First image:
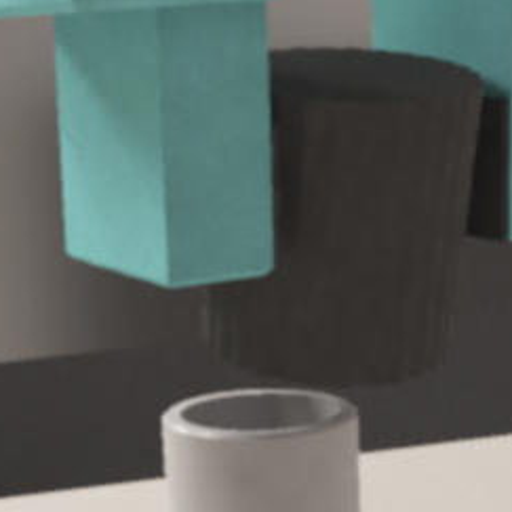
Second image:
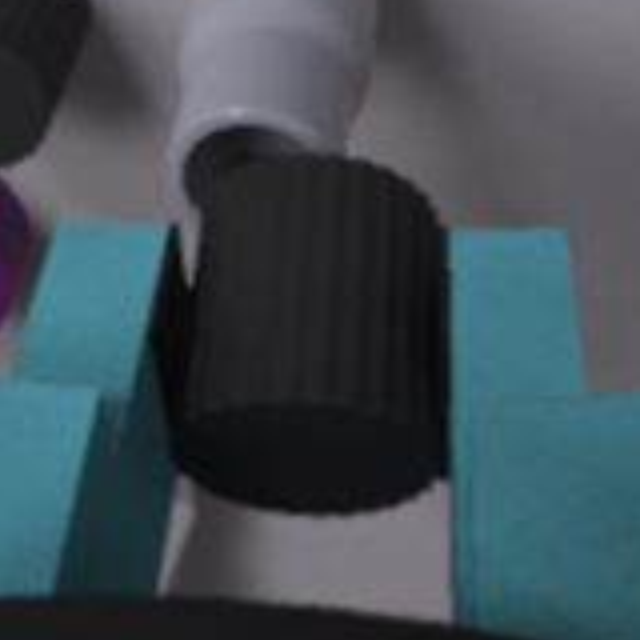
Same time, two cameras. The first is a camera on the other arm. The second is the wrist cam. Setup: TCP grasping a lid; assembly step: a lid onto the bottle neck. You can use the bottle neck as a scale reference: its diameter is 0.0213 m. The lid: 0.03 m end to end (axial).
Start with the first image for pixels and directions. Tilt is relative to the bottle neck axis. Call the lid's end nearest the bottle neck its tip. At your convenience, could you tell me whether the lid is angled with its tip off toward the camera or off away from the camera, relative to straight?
Away

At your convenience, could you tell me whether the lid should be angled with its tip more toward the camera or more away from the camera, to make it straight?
Toward

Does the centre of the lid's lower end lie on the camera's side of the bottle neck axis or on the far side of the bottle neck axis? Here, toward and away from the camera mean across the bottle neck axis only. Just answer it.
far side

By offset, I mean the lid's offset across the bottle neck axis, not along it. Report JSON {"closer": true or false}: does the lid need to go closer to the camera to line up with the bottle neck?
{"closer": true}

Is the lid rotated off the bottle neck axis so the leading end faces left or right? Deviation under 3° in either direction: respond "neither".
left

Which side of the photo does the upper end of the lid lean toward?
The right.

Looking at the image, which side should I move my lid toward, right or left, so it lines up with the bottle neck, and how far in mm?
Left, 7 mm

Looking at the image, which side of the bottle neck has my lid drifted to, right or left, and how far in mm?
Right, 7 mm
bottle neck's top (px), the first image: (258, 410)
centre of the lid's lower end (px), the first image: (323, 338)
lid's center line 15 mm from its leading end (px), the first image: (334, 210)
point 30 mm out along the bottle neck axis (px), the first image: (245, 140)
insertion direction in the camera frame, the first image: [0.08, 0.98, 0.18]
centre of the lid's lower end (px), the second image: (321, 227)
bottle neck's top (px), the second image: (254, 183)
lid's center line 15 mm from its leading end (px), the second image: (313, 339)
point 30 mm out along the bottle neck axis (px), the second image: (222, 368)
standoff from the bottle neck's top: 7 mm
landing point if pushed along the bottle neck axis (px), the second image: (325, 188)
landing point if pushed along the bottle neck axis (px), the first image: (325, 400)
